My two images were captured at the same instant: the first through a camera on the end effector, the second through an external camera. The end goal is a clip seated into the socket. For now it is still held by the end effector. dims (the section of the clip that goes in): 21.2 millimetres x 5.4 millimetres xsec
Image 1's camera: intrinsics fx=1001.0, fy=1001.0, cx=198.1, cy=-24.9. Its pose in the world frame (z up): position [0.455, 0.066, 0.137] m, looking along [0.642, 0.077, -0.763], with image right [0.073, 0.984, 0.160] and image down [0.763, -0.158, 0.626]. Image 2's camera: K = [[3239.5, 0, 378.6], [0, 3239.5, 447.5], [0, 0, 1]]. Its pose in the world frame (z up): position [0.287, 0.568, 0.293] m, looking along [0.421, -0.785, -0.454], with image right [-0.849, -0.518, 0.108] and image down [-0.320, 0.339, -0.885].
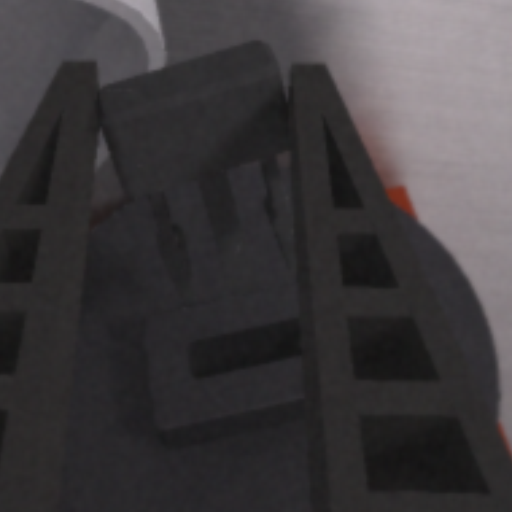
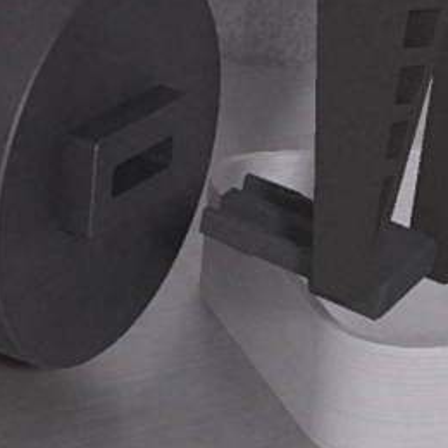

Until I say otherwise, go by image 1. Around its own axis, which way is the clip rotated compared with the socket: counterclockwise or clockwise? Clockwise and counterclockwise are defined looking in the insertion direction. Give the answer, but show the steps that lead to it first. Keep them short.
Across its tip, its midline runs from (180, 291) to (297, 254)
Matched to the socket, that would run from (179, 288) to (298, 258)
So it's rolled about 4° counterclockwise
Answer: counterclockwise

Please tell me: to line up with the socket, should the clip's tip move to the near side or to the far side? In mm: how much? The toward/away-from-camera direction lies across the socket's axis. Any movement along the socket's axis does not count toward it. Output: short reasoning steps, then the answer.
Image 1: tip at (239, 273), socket at (254, 346)
Image 2: tip at (224, 202), socket at (142, 166)
Let g be the gap along the axis, d the offset away from image 1's camera, and s the offset to the right in image 1
s ≈ -0.2 mm
In image 1 it looks 10.9 mm out along the axis: 0.49 g + 0.87 d = 10.9
In image 2 it looks 16.9 mm out along the axis: 0.89 g + 0.19 d - 0.42 s = 16.9
Solving: g = 18.4 mm, d = 2.1 mm
Answer: near side, 2.1 mm

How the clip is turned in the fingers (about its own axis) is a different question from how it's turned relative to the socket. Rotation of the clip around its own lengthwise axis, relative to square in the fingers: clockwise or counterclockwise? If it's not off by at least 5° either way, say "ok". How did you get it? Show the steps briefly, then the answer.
Across its tip, its midline runs from (180, 291) to (297, 254)
Square in the fingers, that would run from (179, 280) to (299, 265)
So it's rolled about 13° counterclockwise
Answer: counterclockwise

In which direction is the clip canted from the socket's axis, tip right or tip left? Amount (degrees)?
right, 3°

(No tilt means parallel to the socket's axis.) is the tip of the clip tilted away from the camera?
no

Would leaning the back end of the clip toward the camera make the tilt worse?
No
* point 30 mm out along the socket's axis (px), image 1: (234, 241)
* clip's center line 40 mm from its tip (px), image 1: (184, 78)
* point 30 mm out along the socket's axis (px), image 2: (276, 208)
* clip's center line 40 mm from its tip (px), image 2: (407, 280)
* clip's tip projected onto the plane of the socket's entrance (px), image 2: (142, 176)
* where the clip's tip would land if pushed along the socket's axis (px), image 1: (251, 334)

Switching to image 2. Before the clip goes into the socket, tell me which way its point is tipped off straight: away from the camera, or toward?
Toward

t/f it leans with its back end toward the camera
false

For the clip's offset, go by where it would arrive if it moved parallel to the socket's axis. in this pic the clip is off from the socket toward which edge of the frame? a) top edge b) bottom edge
b

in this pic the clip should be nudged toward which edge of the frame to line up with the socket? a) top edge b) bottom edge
a
